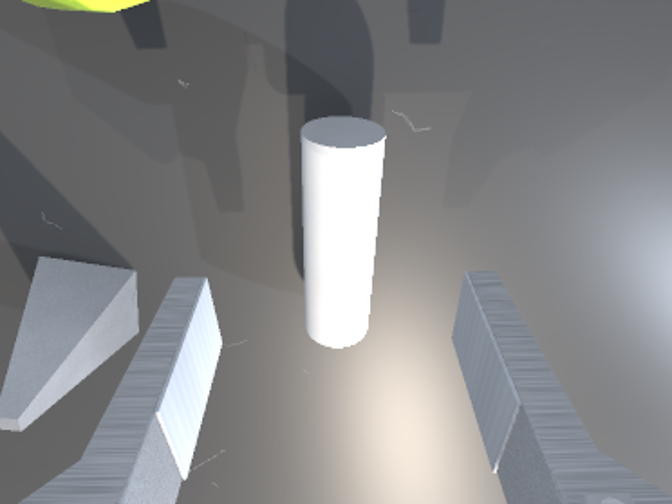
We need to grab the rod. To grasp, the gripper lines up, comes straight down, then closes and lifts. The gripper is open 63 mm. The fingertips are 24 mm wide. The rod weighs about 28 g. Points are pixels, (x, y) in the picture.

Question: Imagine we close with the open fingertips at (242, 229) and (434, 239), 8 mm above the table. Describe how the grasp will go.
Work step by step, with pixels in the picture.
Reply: Way in: clear.
The fingers overlap it by 15 mm from their tips.
Width at the pads: 23 mm
Once gripped, the pads press on it head-on.
Weight: about 28 g
Center of mass: (339, 241), 0 mm horizontally from the middle of where it's gripped
The pads can hold that.
Answer: It's held firmly, and lifts cleanly.
